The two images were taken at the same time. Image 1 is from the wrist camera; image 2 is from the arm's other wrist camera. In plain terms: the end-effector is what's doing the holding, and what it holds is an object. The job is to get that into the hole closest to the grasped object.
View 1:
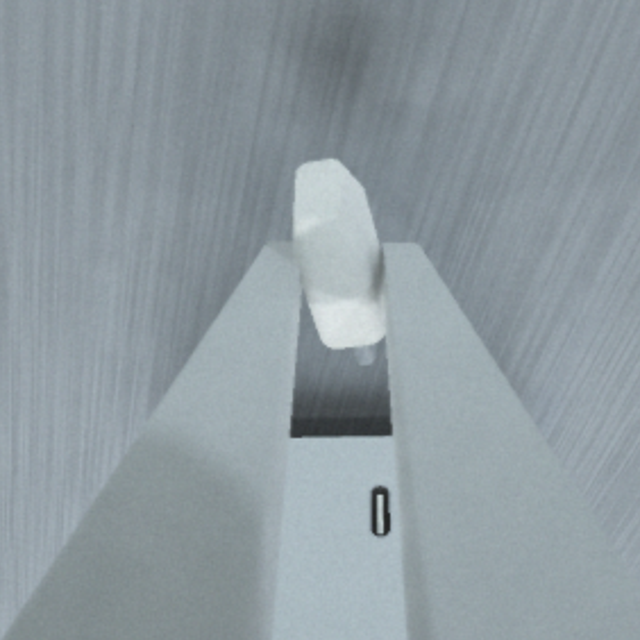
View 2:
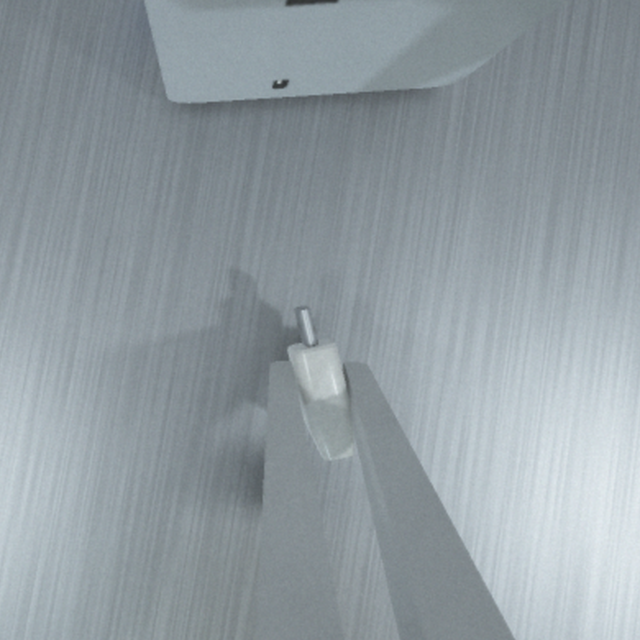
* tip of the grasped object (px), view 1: (365, 340)
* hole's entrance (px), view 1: (380, 511)
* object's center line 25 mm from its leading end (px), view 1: (322, 201)
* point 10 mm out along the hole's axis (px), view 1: (378, 474)
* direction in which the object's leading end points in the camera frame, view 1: [0.23, 0.72, 0.65]
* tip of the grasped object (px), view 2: (301, 307)
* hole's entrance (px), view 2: (280, 84)
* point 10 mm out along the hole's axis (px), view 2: (283, 134)
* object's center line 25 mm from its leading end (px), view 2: (333, 441)
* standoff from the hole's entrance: 44 mm
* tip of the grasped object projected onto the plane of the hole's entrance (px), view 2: (285, 81)
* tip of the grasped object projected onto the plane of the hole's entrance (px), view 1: (374, 522)

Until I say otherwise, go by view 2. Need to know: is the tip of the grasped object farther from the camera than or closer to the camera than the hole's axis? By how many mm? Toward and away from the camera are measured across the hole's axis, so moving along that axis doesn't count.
closer, 2 mm

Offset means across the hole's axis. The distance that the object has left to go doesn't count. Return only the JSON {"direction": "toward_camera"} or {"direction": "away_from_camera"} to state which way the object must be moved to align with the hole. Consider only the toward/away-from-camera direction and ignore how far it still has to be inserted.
{"direction": "away_from_camera"}

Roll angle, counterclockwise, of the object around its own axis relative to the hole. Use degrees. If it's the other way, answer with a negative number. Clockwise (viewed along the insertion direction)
0

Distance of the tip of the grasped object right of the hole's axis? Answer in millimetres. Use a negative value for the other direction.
+1

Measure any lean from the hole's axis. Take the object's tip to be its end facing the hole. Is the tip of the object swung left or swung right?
It's swung left.

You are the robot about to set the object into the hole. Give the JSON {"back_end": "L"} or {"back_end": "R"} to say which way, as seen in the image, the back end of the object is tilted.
{"back_end": "R"}

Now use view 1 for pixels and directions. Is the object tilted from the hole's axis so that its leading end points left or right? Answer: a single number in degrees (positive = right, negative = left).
+9

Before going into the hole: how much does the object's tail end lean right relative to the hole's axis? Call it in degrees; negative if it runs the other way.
-9

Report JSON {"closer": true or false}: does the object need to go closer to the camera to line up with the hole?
{"closer": false}

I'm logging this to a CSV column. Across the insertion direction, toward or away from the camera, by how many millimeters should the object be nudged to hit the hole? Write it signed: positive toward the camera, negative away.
-2
